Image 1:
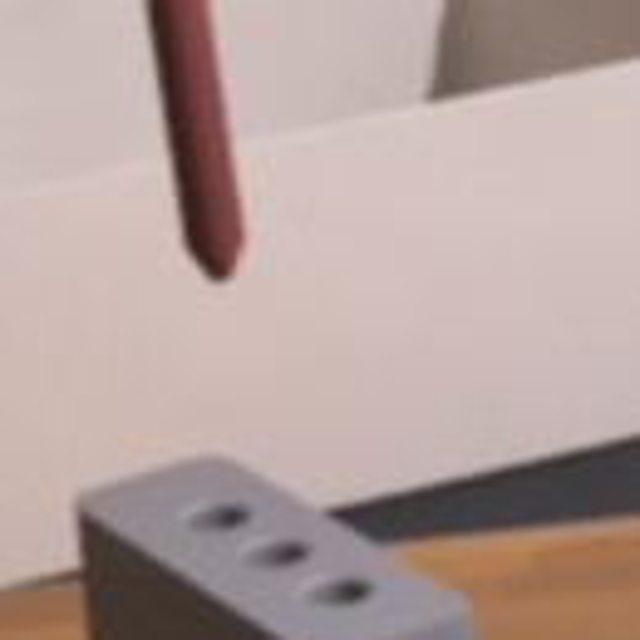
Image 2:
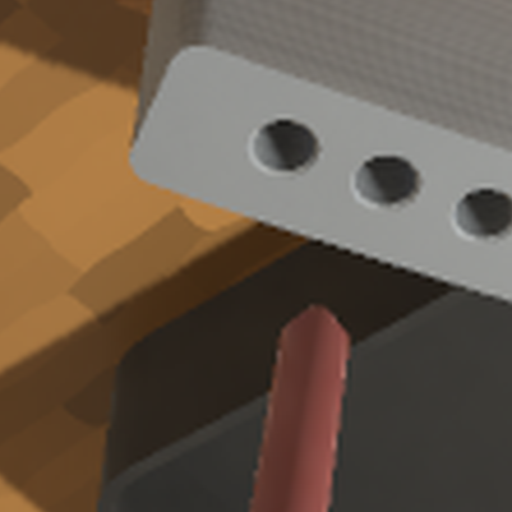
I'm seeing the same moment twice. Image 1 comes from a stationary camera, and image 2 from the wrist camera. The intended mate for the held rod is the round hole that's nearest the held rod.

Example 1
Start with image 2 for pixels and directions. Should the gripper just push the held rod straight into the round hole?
No. Tilt the held rod's back end 5 degrees to the right, pivoting on its tip. Move the held rod 4 mm to the left. Then guide it straight in.
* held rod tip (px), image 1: (221, 279)
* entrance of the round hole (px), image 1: (215, 515)
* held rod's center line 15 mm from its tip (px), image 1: (200, 148)
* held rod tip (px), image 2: (318, 315)
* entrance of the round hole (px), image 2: (283, 148)
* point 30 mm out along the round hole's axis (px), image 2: (278, 319)
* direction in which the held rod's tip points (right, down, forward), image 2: [0.09, -0.44, 0.89]
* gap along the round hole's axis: 29 mm
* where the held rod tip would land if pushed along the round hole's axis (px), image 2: (318, 150)
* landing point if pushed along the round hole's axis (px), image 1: (242, 523)
